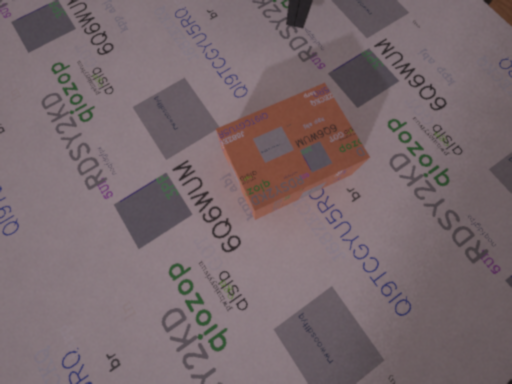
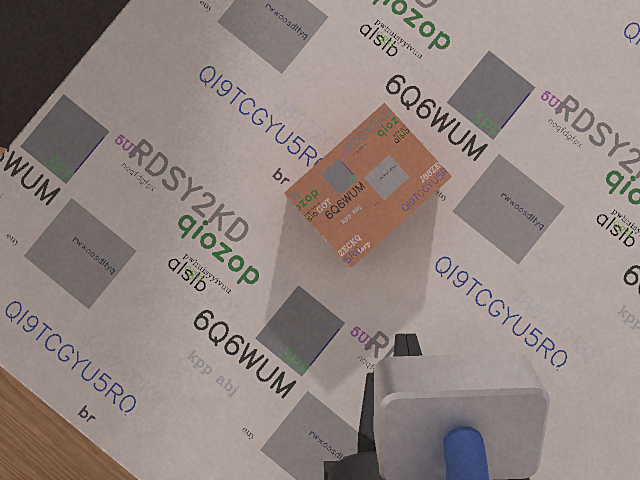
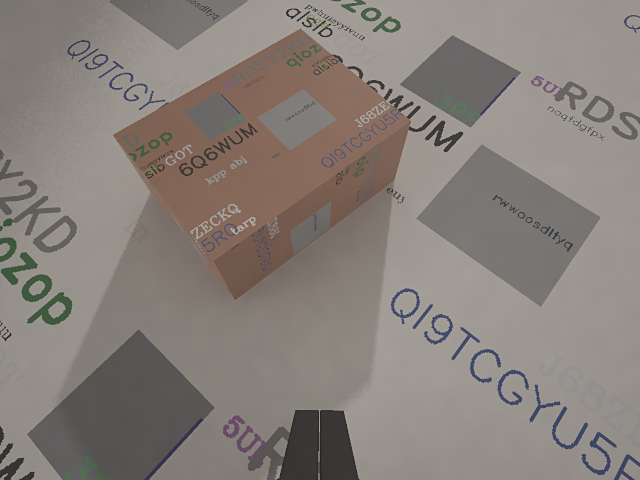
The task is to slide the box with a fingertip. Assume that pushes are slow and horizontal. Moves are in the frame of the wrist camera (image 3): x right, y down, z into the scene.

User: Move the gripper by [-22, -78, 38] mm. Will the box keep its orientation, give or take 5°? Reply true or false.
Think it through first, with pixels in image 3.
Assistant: The push goes from [319, 444] to [251, 156].
In image 3, it goes mostly up.
The center of mass is at [268, 160]. Projected to the push's height, it's at [265, 142].
The push's line passes left of the center of mass.
Pushing up, left of the center of mass, turns it clockwise.
Answer: false
